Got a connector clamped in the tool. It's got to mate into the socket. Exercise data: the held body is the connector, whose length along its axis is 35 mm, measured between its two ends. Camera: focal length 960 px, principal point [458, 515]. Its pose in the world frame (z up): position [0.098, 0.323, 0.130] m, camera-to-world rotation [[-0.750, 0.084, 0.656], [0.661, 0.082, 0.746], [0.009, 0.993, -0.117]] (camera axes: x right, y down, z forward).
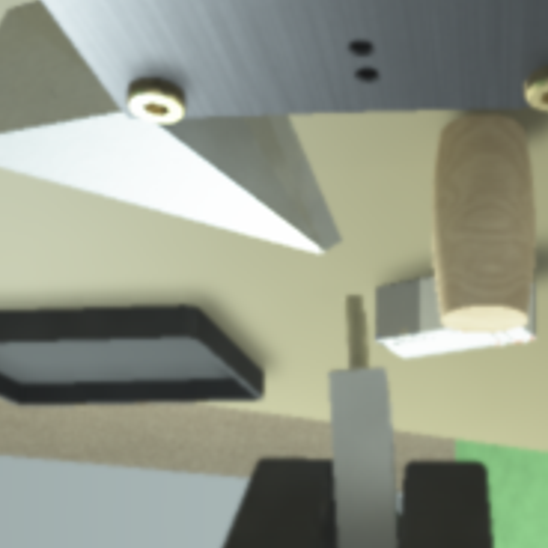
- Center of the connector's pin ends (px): [355, 305]
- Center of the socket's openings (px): [364, 61]
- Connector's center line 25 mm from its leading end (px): [369, 524]
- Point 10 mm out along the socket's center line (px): [364, 147]
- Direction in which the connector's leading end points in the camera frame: [-0.08, -0.99, 0.12]
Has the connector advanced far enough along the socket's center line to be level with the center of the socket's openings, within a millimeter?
No
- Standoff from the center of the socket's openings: 26.0 mm
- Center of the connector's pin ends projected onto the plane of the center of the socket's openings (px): [356, 89]
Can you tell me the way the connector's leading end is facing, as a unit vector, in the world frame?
[0.05, -0.04, -1.00]
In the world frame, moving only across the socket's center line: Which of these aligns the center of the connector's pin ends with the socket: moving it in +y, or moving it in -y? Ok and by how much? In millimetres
-y, 3.0 mm
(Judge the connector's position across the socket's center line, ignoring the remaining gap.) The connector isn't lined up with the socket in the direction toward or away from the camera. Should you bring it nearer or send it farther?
Nearer
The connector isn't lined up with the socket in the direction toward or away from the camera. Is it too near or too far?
Too far
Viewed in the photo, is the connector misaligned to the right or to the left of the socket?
Left
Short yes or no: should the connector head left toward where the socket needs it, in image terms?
No
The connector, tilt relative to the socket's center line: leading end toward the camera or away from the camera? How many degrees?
Away, 0.8°
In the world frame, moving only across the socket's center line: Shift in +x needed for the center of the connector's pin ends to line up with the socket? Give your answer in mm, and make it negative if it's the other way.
-4.7
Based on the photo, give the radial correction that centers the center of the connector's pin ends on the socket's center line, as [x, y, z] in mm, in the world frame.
[-4.7, -3.0, 0.0]
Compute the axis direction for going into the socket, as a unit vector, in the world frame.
[0.00, 0.00, -1.00]
